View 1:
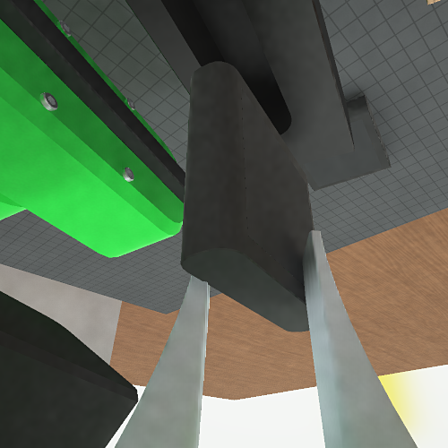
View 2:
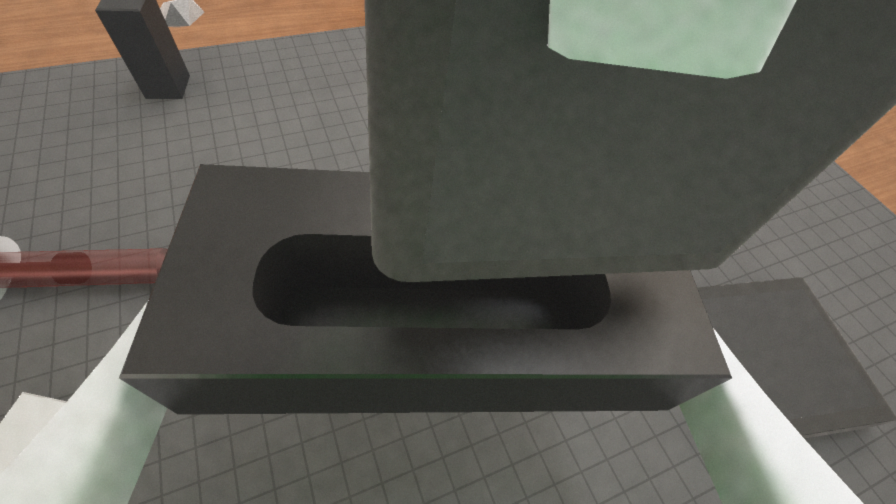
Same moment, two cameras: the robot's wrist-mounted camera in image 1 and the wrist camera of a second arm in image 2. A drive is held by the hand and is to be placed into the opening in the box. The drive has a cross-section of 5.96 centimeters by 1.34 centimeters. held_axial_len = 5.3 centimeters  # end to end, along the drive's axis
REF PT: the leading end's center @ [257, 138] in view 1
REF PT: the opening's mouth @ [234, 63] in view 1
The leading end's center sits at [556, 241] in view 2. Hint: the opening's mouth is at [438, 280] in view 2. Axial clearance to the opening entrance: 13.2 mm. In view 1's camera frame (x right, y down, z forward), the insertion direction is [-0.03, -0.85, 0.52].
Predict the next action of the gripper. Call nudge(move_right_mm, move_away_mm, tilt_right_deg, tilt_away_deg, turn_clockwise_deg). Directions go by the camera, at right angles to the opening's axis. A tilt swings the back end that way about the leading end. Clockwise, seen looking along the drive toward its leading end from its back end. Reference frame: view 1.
nudge(-7.5, -16.6, -3, 0, 5)

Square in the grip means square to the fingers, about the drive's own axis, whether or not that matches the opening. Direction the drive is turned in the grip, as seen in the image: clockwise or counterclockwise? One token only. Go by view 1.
counterclockwise
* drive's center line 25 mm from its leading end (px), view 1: [262, 204]
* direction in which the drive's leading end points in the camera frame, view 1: [-0.08, -0.85, 0.52]
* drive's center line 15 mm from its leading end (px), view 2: [591, 175]
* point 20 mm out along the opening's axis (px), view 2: [450, 211]
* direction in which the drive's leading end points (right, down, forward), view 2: [-0.12, 0.59, 0.80]
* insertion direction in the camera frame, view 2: [-0.10, 0.55, 0.83]
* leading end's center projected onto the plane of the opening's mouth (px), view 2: [535, 281]
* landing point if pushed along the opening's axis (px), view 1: [257, 108]
